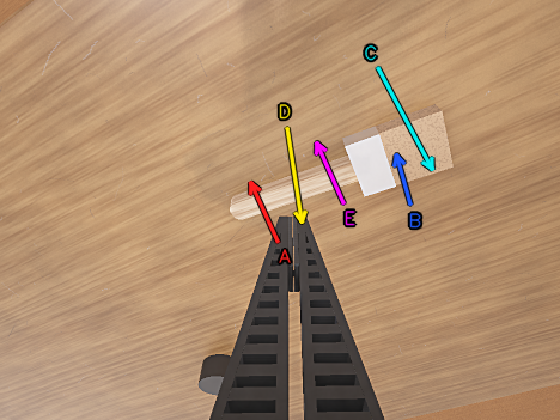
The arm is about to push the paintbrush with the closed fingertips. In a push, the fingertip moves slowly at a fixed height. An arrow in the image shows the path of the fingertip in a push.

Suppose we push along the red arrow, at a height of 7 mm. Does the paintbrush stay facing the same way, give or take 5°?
No.
